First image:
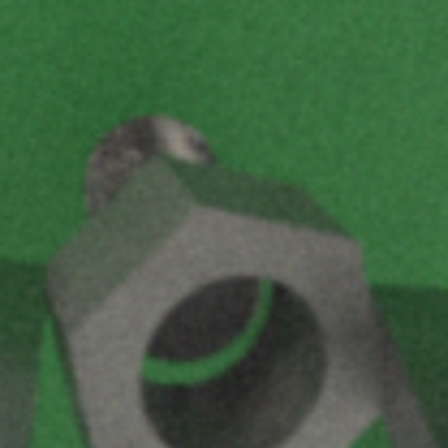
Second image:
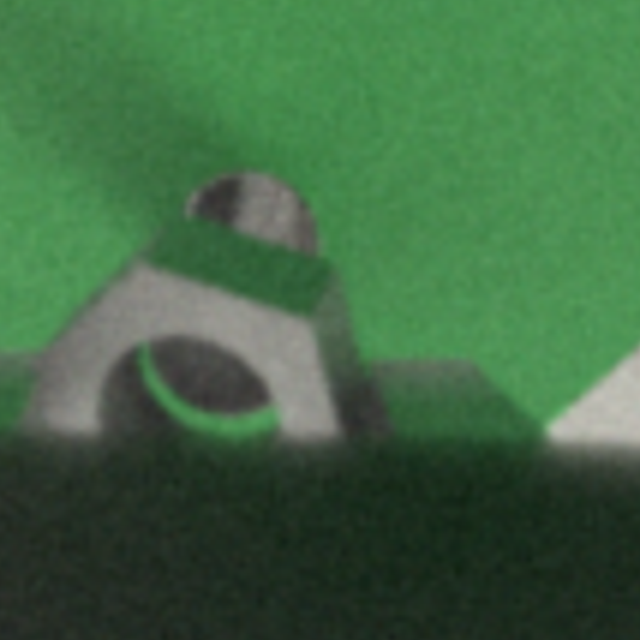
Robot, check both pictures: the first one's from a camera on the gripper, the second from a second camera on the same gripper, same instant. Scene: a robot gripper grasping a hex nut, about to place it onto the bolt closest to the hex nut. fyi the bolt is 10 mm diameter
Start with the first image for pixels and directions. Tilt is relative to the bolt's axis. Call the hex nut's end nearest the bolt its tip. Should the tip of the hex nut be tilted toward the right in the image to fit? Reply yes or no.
yes
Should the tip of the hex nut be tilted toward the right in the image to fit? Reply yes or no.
yes
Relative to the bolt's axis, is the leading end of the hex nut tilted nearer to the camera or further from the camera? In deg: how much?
2.5 degrees nearer
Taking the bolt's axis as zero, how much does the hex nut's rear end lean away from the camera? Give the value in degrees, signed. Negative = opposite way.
2.5
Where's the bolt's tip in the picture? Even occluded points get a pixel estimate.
[184, 288]
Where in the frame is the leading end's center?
[187, 298]
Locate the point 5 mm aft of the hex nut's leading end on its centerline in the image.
[214, 339]
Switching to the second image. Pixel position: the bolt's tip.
[226, 346]
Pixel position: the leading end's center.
[224, 357]
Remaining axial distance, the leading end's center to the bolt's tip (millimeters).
1.4 mm
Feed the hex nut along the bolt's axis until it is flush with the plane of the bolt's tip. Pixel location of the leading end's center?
[226, 347]
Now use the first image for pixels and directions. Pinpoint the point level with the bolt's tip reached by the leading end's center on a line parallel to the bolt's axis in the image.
[184, 287]
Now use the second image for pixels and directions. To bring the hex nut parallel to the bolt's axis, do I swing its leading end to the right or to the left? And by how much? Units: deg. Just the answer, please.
8.5 degrees left
